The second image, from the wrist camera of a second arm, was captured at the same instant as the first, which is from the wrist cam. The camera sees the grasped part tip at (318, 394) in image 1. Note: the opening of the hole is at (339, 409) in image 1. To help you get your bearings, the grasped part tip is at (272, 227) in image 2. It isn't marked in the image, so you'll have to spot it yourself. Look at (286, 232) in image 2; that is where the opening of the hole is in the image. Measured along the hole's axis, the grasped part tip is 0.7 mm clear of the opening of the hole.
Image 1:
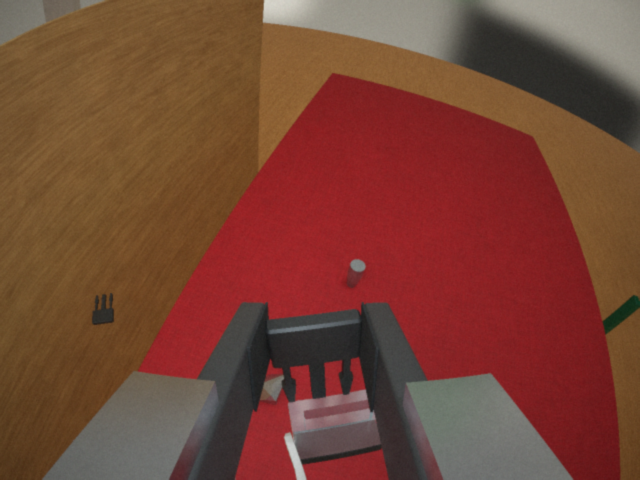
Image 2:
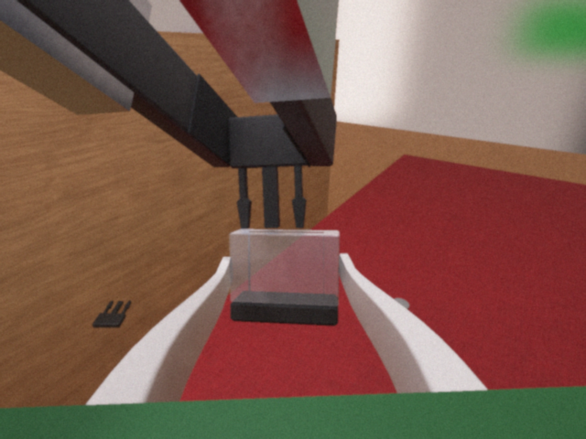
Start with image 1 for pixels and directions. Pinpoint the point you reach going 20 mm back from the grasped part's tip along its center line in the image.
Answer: (316, 368)
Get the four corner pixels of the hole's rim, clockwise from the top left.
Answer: (303, 410), (371, 398), (375, 407), (304, 419)
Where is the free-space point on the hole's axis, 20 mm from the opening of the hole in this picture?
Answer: (340, 382)
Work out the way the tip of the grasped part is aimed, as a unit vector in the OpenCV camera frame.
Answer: [0.04, 0.87, 0.49]
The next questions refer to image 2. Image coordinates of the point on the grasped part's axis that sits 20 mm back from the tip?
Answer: (270, 182)
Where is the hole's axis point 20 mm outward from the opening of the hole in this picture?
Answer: (286, 183)
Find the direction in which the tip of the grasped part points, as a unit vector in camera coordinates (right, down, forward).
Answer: [0.03, 0.99, 0.10]
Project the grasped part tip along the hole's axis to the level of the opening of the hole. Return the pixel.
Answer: (272, 229)
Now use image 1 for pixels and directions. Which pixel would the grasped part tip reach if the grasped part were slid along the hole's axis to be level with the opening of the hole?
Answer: (318, 395)
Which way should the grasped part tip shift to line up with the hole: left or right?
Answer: Right
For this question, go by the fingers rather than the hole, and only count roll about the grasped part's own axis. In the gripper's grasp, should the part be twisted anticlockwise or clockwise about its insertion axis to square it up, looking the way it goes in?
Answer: Clockwise
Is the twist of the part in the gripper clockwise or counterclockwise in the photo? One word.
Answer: counterclockwise
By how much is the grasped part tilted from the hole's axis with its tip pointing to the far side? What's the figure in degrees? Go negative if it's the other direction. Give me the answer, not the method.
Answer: 2
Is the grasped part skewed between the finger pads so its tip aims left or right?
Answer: Right
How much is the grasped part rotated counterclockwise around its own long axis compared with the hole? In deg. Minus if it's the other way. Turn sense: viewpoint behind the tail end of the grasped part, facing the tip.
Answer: -2
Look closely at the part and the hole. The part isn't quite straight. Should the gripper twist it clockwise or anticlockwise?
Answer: anticlockwise
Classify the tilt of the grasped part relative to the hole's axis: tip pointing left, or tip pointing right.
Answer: Right
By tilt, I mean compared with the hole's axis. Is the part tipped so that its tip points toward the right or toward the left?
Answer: Its tip points toward the right.
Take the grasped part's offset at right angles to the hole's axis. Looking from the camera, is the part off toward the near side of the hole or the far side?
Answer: Far side
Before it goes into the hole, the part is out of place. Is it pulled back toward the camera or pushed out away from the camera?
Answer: Pushed out
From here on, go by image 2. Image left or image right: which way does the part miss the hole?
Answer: Image left
